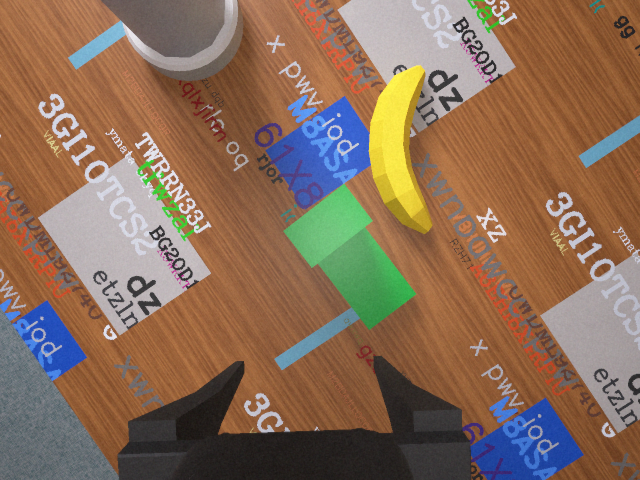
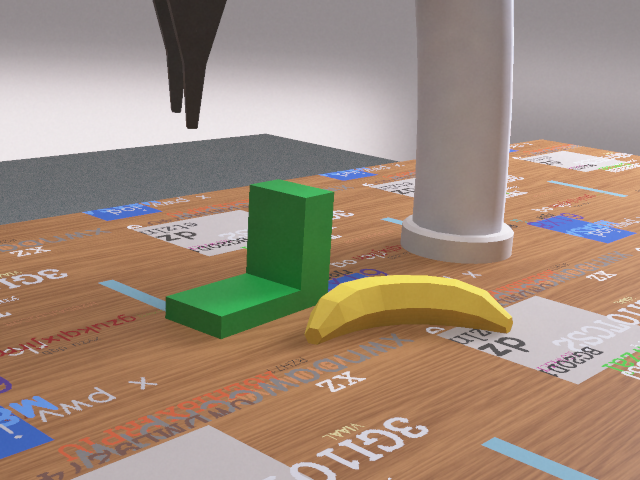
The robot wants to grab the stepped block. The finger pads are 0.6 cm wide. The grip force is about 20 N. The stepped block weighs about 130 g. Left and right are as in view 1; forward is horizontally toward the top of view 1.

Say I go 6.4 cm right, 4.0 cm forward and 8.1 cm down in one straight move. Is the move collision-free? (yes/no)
yes
